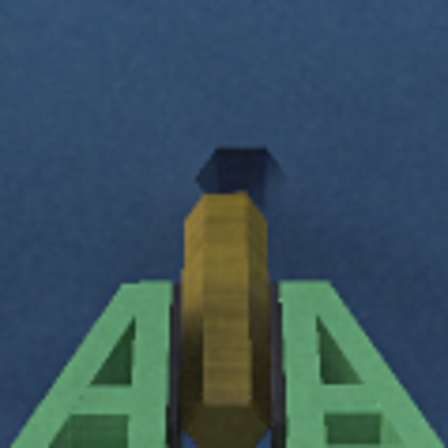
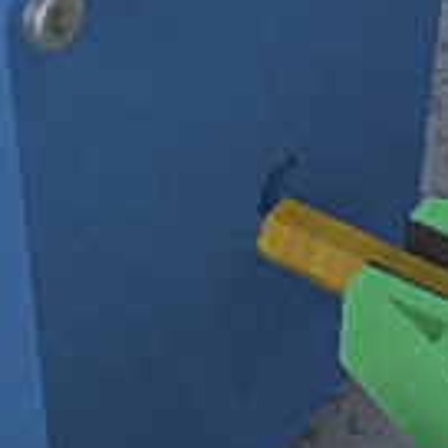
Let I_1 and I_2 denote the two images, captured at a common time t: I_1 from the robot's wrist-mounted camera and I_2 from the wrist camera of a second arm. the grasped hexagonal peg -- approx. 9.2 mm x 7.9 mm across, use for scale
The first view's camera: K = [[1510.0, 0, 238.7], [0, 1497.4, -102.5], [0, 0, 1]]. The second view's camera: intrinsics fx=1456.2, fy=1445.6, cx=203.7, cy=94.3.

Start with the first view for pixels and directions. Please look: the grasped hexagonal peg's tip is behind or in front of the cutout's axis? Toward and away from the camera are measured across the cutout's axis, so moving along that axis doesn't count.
behind
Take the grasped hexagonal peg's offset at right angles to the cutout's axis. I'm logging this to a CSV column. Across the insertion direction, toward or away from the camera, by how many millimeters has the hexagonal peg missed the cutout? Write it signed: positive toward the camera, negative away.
-5.4
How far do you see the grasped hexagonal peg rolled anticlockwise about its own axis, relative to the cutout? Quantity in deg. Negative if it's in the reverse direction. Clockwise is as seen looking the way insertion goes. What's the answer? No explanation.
0
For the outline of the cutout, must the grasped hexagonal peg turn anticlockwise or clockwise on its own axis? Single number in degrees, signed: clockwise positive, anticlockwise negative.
0
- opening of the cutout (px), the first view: [241, 179]
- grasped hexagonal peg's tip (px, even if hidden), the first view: [225, 217]
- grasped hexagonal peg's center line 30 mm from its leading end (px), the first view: [226, 428]
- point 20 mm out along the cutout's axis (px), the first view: [241, 310]
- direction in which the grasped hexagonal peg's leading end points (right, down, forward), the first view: [-0.01, -0.50, 0.87]
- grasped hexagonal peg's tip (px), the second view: [272, 226]
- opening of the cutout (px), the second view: [279, 188]
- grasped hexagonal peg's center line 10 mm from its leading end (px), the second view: [334, 256]
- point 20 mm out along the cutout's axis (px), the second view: [409, 249]
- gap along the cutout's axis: 0.2 mm
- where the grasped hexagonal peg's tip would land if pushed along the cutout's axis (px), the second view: [271, 225]
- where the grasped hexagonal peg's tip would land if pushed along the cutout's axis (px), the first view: [225, 215]
